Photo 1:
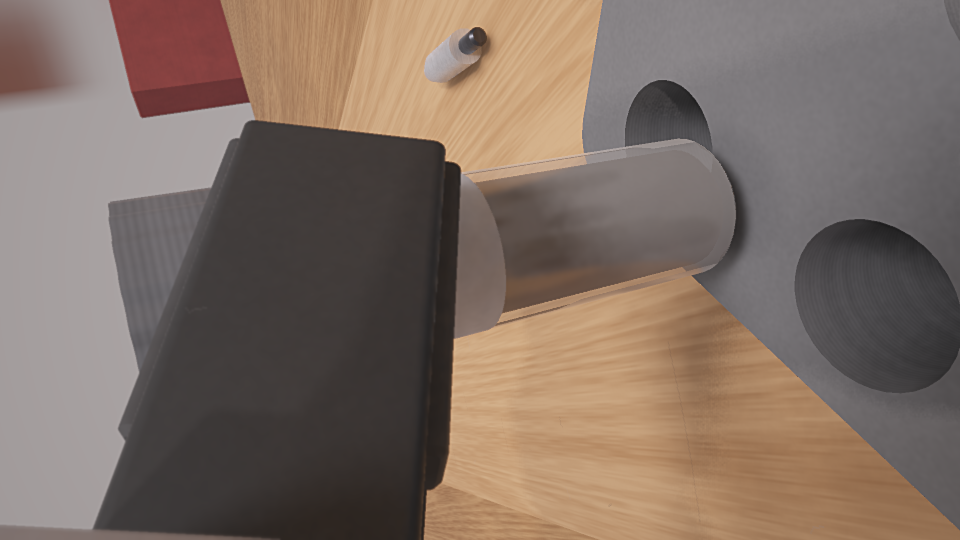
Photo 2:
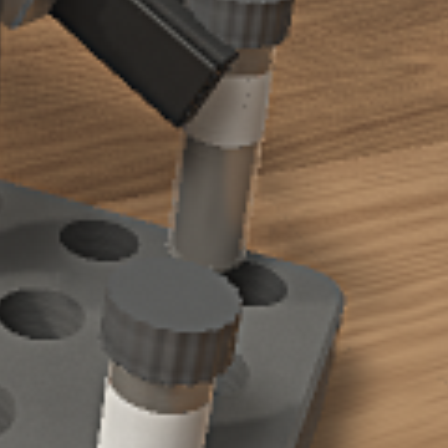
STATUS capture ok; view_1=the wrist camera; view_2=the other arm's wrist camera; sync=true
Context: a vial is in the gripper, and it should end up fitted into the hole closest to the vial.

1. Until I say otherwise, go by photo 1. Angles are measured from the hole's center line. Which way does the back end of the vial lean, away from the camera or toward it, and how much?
Toward the camera, 3 degrees.

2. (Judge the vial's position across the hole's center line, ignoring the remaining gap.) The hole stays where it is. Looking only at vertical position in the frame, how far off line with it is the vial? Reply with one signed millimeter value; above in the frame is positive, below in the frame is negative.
-8.0 mm

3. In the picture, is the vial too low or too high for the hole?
It's too low in the picture.

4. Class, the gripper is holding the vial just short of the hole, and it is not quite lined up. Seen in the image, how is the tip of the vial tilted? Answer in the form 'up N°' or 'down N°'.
down 2°

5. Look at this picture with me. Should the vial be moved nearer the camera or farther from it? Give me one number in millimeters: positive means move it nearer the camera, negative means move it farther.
-6.3 mm

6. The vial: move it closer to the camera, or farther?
Farther

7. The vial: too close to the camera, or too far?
Too close
